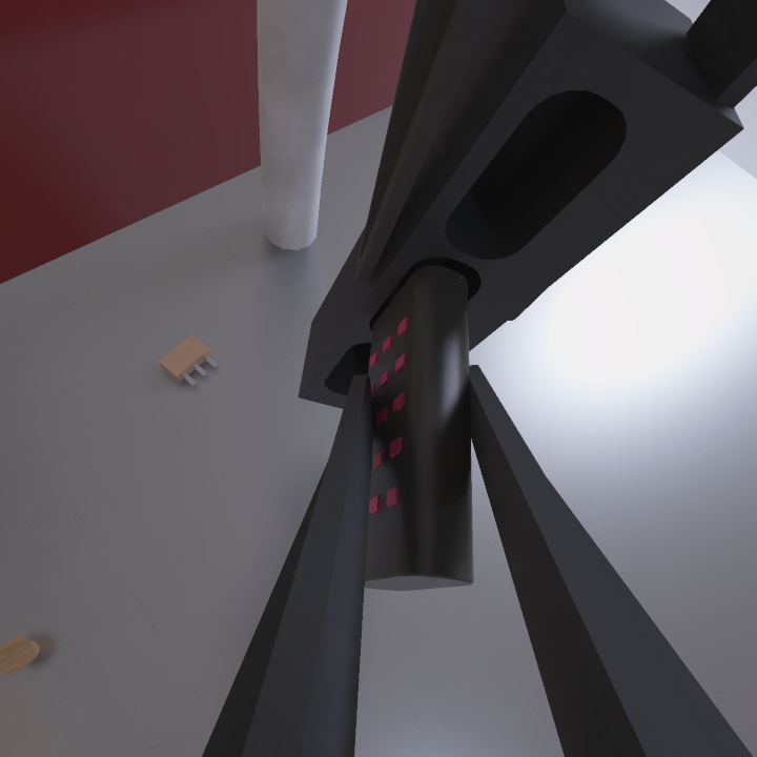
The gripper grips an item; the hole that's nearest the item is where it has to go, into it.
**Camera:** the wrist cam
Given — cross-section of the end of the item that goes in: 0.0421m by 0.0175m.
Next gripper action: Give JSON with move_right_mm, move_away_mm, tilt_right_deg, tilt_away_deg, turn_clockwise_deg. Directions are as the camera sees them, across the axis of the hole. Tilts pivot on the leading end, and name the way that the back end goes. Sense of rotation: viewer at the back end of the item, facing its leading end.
{"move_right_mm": 1.3, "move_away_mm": 0.7, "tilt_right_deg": 0, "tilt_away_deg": 0, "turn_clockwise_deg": 0}
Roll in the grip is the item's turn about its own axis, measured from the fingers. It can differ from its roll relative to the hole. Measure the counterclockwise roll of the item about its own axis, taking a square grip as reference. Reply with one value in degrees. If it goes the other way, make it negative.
-30
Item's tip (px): (416, 308)
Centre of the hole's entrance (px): (420, 307)
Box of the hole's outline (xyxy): [369, 257, 481, 344]
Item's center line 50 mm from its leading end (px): (409, 454)
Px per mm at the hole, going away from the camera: 1.9
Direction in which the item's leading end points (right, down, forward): [0.08, -0.87, 0.48]
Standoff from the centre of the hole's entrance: 1.0 mm
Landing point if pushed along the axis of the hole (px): (416, 305)
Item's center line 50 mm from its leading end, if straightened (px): (409, 455)
